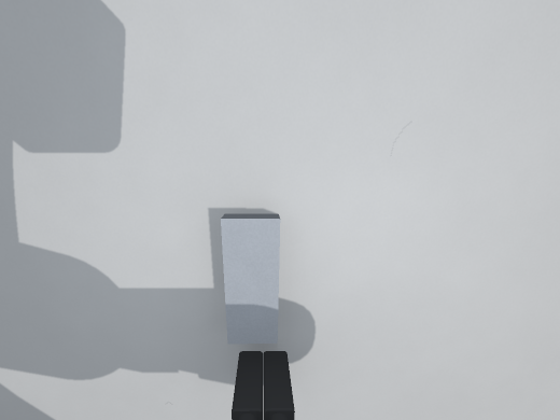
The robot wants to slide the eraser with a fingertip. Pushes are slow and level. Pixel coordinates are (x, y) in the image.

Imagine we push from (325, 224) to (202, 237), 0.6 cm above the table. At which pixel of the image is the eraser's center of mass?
(252, 281)

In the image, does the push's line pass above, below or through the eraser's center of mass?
Above it

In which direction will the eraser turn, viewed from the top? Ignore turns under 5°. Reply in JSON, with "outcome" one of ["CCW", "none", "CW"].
{"outcome": "CCW"}
